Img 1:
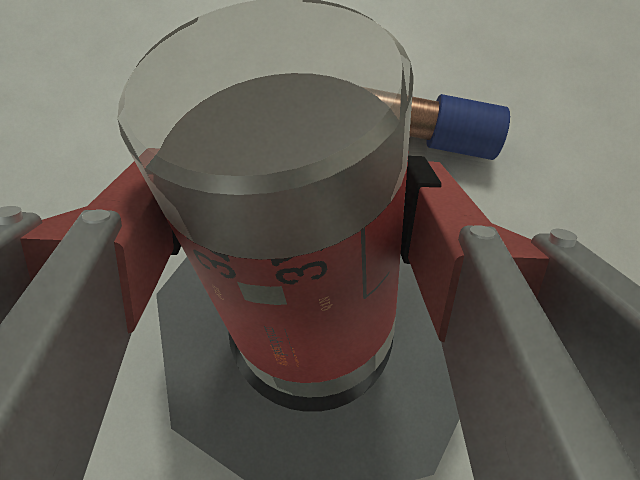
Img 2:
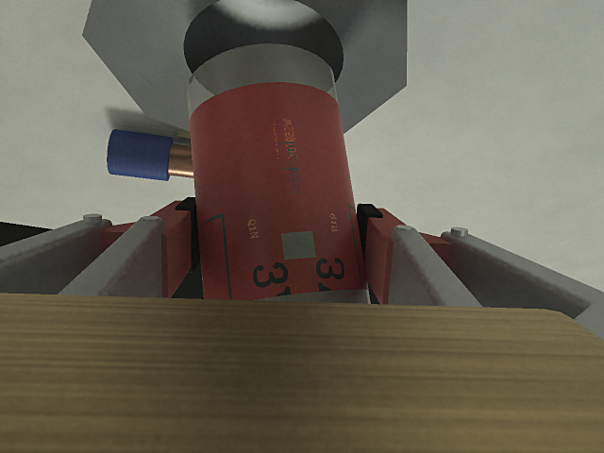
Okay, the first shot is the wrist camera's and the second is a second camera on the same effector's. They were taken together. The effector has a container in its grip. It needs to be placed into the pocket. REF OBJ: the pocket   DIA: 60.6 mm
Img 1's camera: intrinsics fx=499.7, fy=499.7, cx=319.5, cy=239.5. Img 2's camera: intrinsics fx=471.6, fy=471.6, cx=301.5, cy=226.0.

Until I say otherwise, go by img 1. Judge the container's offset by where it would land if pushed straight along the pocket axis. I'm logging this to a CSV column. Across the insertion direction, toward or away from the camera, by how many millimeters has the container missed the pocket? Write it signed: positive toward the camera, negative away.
2.0

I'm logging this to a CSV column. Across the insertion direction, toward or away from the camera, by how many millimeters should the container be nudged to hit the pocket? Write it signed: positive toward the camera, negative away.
-2.0

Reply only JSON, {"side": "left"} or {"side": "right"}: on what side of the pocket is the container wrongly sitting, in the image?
{"side": "right"}

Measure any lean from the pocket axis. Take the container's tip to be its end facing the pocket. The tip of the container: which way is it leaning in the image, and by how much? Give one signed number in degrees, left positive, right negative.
-11°

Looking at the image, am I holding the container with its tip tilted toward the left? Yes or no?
No

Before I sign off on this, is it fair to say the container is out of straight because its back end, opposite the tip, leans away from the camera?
Yes

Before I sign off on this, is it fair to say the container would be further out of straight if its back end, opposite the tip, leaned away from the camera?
Yes
